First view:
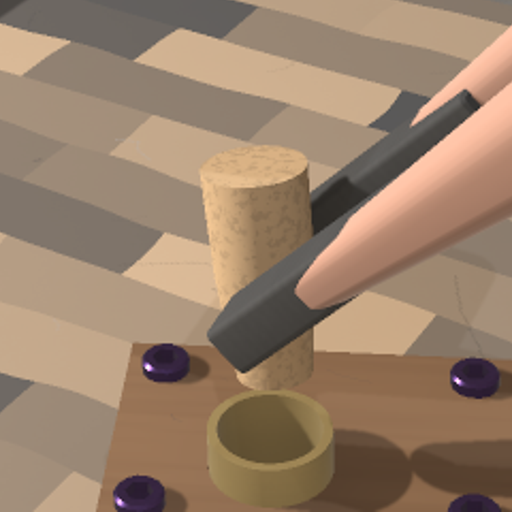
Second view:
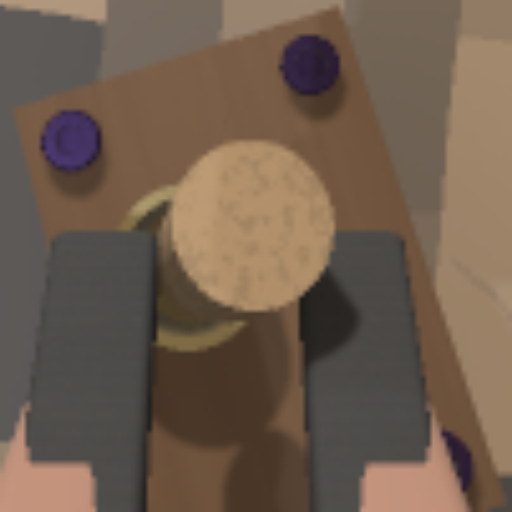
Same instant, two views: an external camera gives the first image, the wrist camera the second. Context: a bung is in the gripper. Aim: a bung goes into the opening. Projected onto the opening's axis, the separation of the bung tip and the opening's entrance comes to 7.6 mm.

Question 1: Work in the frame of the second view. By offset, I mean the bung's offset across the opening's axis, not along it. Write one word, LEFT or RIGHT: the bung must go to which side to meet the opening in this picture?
LEFT
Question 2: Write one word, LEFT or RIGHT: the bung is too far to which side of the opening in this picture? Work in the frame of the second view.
RIGHT
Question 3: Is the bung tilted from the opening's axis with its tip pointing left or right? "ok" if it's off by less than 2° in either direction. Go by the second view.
Left
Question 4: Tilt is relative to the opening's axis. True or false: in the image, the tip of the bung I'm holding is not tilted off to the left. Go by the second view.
False
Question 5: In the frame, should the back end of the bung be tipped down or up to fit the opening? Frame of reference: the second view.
down
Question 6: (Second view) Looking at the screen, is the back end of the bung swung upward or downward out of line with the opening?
upward
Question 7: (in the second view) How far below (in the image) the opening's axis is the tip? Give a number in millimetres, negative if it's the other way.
0
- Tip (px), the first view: (275, 372)
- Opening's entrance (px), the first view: (269, 428)
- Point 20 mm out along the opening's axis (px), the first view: (265, 304)
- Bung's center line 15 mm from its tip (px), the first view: (264, 267)
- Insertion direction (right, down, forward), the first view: [0.07, 0.89, 0.45]
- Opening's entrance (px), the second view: (187, 265)
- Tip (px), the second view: (207, 267)
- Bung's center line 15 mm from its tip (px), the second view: (229, 246)
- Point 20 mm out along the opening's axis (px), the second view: (182, 268)
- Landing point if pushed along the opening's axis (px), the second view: (208, 266)
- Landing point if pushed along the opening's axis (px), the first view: (276, 418)
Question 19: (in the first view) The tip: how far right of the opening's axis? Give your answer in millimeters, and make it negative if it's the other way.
+1
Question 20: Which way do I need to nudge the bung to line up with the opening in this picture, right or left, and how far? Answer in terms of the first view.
Left, 1 mm
